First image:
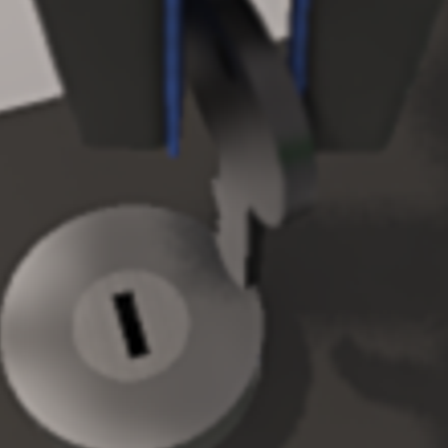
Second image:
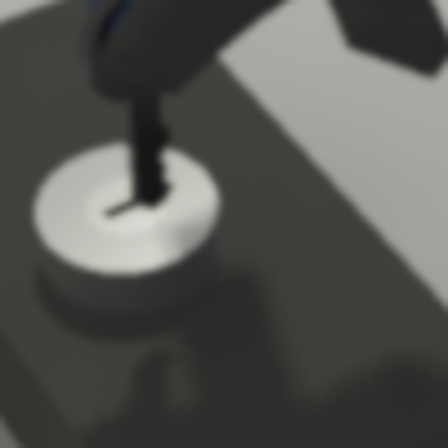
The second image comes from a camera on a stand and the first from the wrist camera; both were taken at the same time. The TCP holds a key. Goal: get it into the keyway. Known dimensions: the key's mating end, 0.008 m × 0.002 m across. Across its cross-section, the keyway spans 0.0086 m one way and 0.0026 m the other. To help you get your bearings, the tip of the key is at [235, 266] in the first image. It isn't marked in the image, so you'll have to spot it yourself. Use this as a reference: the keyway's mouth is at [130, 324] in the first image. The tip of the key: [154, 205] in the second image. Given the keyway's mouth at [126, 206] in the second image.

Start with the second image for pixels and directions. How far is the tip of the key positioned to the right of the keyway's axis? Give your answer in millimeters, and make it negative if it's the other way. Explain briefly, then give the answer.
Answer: Tip at [154, 205], keyway at [126, 206]
Gap along the axis ≈ 11.0 mm
Pushed straight in, it lands at [158, 252]
Its miss has a component of 28.0 px to the right
Scale that way ≈ 5.83 px/mm
Offset = 28.0 / 5.83 = 4.8 mm
=> +4.8
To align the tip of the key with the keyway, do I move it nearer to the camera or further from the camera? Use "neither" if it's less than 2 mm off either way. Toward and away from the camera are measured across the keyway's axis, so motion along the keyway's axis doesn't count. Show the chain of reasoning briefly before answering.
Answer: The second image: tip at [154, 205], keyway at [126, 206]
The first image: tip at [235, 266], keyway at [130, 324]
Let g be the gap along the axis, d the offset away from the second image's camera, and s the offset to the right in the second image
s ≈ 4.8 mm
In the second image it looks -0.3 mm out along the axis: 0.72 g + 0.69 d - 0.01 s = -0.3
In the first image it looks 12.8 mm across the axis (right is positive): -0.93 d + 0.37 s = 12.8
Solving: g = 11.0 mm, d = -11.9 mm
=> Further
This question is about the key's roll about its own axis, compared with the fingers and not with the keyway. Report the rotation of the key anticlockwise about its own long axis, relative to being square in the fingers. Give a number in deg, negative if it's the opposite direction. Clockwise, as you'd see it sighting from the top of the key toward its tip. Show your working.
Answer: Across its tip, its midline runs from [149, 209] to [160, 202]
Square in the fingers, that would run from [147, 207] to [161, 204]
So it's rolled about 27° anticlockwise
=> +27
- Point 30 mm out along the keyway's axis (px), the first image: [108, 218]
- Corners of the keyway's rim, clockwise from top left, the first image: [111, 295], [132, 289], [150, 354], [129, 360]
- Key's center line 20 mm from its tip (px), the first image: [237, 186]
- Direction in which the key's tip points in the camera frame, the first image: [0.02, 0.38, 0.92]
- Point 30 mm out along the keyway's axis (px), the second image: [114, 75]
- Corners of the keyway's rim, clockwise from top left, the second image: [101, 211], [144, 193], [151, 201], [108, 220]
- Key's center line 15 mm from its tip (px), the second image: [149, 139]
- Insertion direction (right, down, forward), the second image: [0.03, 0.70, 0.71]
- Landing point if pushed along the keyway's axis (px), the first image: [234, 301]
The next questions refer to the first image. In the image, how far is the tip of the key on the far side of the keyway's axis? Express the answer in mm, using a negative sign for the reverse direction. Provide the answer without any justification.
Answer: +1.8
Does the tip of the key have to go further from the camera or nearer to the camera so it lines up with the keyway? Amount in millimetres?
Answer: 1.8 mm nearer
